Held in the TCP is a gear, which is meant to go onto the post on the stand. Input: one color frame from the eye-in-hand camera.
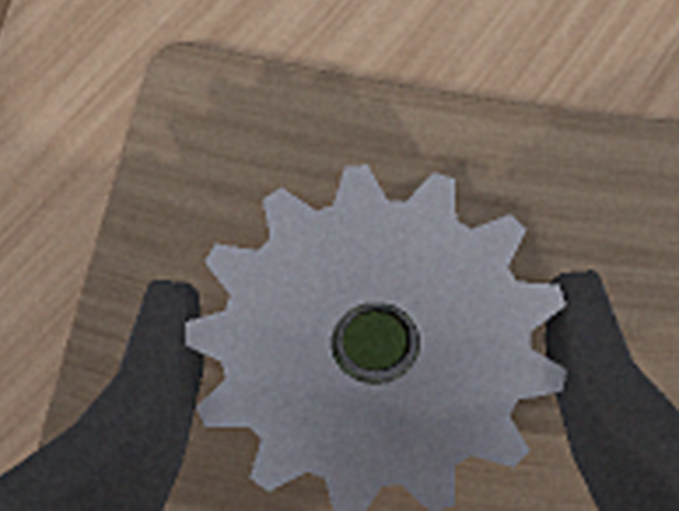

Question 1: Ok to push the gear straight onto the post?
Yes. It's lined up and straight, so slide it straight on.
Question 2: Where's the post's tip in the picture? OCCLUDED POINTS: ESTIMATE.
[374, 340]
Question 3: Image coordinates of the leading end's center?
[378, 341]
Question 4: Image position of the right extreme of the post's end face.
[405, 340]
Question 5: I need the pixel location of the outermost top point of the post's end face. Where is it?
[374, 312]
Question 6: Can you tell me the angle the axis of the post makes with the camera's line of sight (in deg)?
1°
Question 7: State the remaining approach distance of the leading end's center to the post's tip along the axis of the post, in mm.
Can't tell exactly when looking along the axis: about 0 to 8 mm. A look from the side would help.
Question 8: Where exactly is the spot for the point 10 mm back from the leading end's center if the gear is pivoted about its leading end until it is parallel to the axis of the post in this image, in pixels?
[376, 343]
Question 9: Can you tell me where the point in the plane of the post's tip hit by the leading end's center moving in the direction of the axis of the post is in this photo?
[378, 341]
